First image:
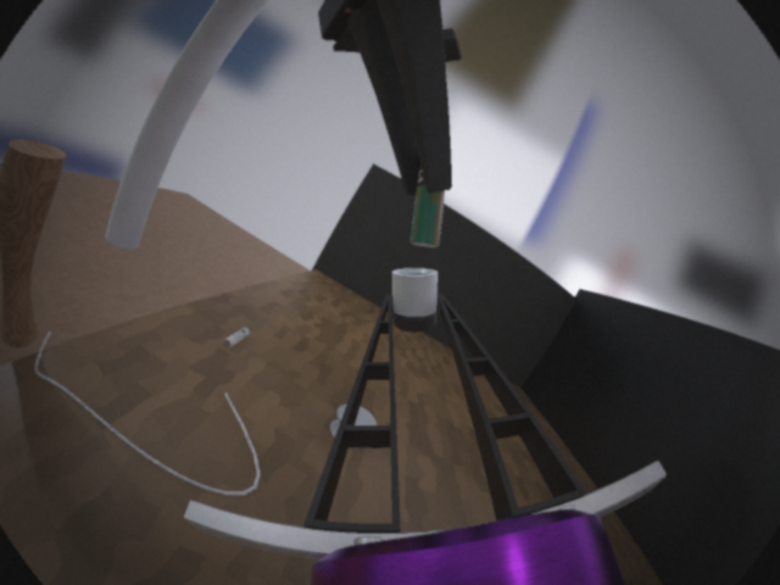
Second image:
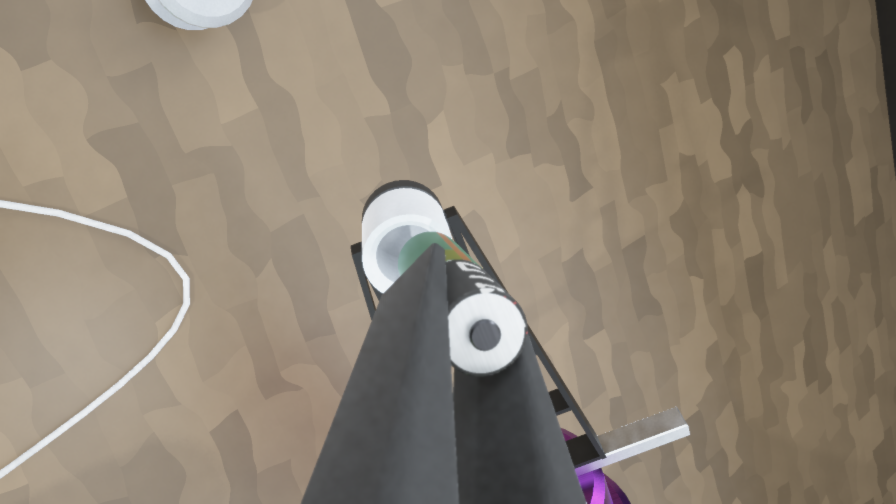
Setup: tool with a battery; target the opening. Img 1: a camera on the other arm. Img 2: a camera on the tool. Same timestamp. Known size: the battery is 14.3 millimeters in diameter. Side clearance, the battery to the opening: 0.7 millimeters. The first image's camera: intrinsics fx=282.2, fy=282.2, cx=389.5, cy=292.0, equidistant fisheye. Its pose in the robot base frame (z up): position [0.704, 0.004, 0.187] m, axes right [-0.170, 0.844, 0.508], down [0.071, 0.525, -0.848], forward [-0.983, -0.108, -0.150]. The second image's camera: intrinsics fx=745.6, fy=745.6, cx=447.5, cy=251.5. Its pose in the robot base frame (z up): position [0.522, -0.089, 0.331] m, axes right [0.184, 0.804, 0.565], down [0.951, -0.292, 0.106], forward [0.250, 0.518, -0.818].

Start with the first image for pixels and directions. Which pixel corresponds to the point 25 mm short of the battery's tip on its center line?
x=430, y=196

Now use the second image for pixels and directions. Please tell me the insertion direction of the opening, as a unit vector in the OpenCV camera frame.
[-0.11, -0.39, 0.91]

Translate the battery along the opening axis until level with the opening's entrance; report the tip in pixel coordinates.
x=424, y=240

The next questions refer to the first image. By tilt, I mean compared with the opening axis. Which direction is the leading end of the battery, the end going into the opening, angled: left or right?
left

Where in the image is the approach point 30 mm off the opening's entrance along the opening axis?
x=414, y=210

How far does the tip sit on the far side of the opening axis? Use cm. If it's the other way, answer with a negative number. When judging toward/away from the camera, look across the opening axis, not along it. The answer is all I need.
0.3

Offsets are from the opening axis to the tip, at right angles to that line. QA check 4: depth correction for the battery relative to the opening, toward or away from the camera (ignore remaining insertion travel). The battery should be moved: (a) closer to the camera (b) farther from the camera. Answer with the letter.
a

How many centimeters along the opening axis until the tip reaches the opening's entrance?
1.3 cm

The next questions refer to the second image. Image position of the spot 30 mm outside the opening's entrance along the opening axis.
x=419, y=318

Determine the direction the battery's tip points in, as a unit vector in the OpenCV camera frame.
[-0.19, -0.20, 0.96]

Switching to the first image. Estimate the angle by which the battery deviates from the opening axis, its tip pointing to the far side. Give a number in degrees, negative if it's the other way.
-9.7

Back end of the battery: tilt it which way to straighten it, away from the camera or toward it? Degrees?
Toward the camera, 9.7°

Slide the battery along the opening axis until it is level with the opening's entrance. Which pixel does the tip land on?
x=424, y=270

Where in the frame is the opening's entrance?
x=414, y=271

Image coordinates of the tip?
x=424, y=245

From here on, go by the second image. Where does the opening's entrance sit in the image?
x=409, y=258

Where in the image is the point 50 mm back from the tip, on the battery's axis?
x=484, y=333

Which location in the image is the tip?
x=429, y=263

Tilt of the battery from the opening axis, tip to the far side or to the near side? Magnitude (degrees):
Far side, 10.2°

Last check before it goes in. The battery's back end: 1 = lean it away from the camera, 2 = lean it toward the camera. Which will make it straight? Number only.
1
